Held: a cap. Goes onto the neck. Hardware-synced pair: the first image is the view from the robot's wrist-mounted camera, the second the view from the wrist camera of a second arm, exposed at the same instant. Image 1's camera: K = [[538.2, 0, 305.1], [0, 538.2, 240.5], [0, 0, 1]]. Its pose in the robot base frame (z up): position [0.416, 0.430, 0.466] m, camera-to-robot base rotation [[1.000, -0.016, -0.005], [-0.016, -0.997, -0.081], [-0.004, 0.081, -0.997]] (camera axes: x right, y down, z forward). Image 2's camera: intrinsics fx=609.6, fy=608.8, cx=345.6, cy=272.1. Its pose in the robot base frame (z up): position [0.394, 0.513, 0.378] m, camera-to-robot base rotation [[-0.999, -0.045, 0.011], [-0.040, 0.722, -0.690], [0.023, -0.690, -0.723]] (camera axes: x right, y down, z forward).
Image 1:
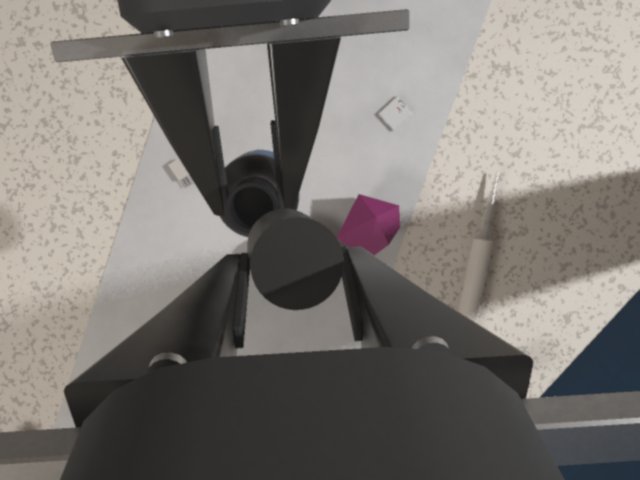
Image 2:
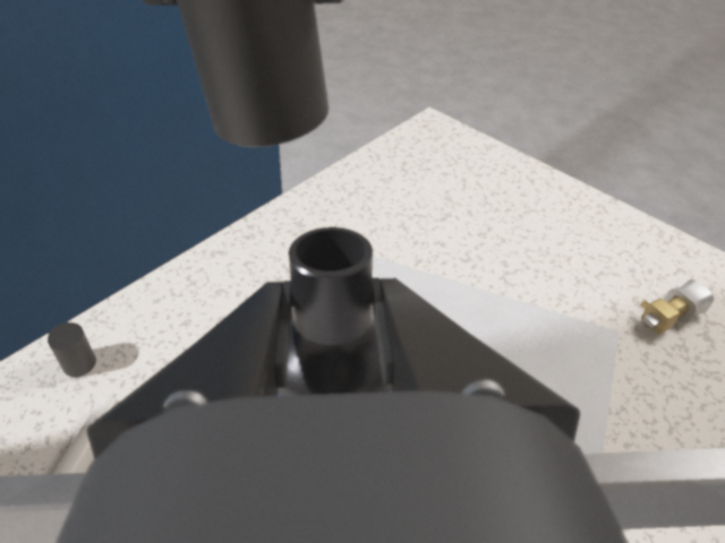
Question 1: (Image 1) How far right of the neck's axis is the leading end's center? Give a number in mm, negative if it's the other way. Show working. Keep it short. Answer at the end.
Leading end at (285, 246), neck at (251, 208)
Gap along the axis ≈ 24.7 mm
Pushed straight on, it lands at (285, 229)
Its miss has a component of 33.2 px right
Scale that way ≈ 3.12 px/mm
Offset = 33.2 / 3.12 = 10.6 mm
Final answer: 10.6
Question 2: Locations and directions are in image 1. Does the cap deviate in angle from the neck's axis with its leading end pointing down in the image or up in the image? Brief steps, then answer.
Leading end at (285, 246)
20 mm back along its center line: (293, 257)
If it were straight, that would be at (285, 264)
The difference has a component of 6.7 px up in the image
At about 4.01 px/mm, that's 6.7 / 4.01 = 1.7 mm
Its rear end leans asin(1.7 / 20) = 5° that way, so its leading end points down in the image
Final answer: Down
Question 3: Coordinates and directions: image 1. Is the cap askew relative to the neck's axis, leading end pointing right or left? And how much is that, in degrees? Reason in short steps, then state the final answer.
Leading end at (285, 246)
20 mm back along its center line: (293, 257)
If it were straight, that would be at (285, 264)
The difference has a component of 8.1 px right
At about 4.14 px/mm, that's 8.1 / 4.14 = 2.0 mm
Its rear end leans asin(2.0 / 20) = 6° that way, so its leading end points left
Final answer: 6 deg left
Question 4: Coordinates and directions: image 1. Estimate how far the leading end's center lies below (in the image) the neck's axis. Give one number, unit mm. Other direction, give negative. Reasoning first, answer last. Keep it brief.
Leading end at (285, 246), neck at (251, 208)
Gap along the axis ≈ 24.7 mm
Pushed straight on, it lands at (285, 229)
Its miss has a component of 21.6 px down in the image
Scale that way ≈ 3.07 px/mm
Offset = 21.6 / 3.07 = 7.0 mm
Final answer: 7.0
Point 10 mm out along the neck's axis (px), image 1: (249, 213)
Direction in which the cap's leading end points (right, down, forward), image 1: [-0.13, -0.13, 0.98]
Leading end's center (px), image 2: (271, 116)
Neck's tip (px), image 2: (330, 249)
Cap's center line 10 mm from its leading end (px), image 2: (260, 64)
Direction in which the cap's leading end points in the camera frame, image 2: [0.11, 0.72, 0.68]
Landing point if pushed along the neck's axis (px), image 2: (281, 228)
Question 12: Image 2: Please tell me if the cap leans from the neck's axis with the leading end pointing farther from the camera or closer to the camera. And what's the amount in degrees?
4 deg farther
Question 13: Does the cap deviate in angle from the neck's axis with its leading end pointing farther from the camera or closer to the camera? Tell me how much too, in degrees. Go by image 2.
4 deg farther
